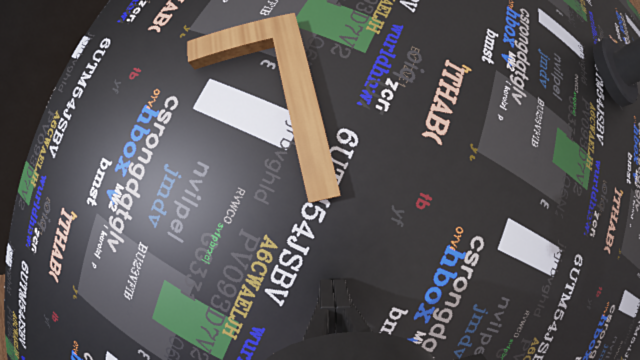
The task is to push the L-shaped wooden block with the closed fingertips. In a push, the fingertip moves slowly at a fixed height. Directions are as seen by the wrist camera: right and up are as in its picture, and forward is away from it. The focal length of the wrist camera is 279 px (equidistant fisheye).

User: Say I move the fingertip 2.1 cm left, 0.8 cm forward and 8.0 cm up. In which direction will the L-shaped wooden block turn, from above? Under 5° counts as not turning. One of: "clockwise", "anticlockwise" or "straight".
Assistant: straight
